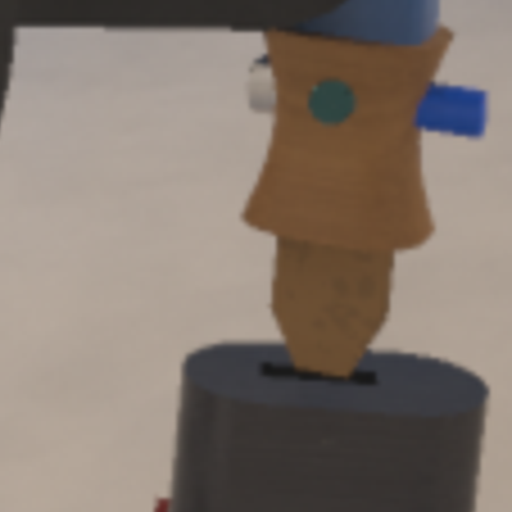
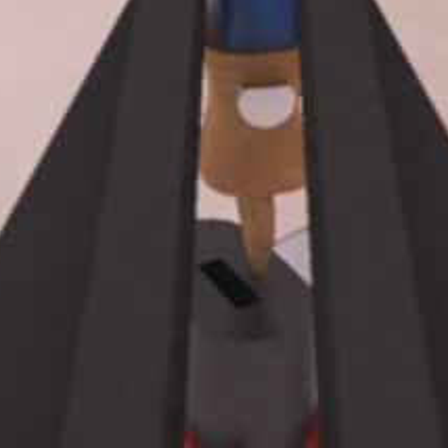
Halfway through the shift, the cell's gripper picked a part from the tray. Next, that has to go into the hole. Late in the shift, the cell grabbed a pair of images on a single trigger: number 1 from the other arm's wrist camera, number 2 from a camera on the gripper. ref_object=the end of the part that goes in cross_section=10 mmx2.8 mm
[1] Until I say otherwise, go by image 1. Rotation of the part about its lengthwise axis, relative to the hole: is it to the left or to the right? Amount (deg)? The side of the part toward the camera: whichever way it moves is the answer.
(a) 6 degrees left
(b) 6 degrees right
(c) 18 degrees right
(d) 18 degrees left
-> d

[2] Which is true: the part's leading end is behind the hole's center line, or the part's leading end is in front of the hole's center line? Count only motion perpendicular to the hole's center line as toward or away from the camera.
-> In front

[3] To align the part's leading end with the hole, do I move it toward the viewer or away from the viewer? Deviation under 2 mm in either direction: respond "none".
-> Away
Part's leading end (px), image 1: (323, 370)
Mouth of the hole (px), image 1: (318, 374)
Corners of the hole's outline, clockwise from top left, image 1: (259, 362), (375, 371), (377, 385), (259, 376)
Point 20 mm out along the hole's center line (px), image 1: (340, 158)
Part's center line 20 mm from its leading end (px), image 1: (345, 151)
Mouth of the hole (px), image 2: (228, 283)
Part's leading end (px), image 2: (255, 260)
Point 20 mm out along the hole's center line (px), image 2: (224, 134)
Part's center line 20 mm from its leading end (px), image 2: (253, 111)
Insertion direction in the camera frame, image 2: [0.02, 0.95, 0.32]
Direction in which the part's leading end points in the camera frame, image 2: [0.01, 0.95, 0.33]
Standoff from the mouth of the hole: 0.18 cm
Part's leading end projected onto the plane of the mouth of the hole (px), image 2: (255, 273)
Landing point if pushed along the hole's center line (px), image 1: (321, 389)

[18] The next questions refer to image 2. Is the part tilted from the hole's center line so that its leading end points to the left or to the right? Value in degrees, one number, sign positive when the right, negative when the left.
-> 0
